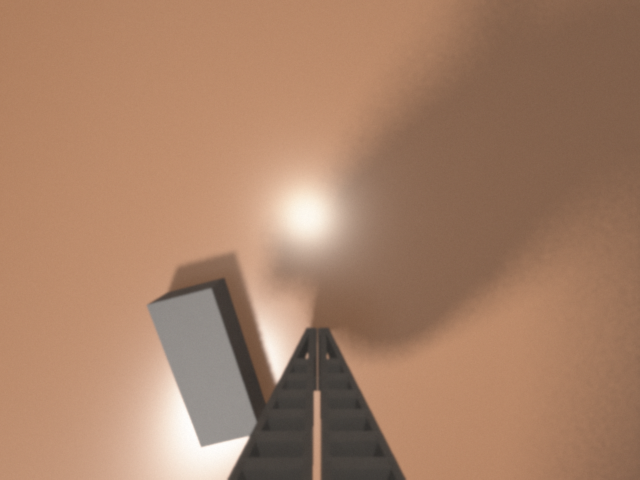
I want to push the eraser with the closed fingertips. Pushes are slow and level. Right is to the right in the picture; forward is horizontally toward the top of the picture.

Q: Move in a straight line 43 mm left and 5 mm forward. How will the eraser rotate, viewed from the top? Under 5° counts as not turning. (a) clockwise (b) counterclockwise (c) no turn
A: b

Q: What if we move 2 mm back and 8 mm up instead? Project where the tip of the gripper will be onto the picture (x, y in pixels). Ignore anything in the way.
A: (317, 350)

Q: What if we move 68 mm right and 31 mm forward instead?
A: (502, 255)

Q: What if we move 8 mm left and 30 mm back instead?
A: (297, 404)

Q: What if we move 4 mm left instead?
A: (307, 334)

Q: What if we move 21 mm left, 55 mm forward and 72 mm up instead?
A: (55, 153)
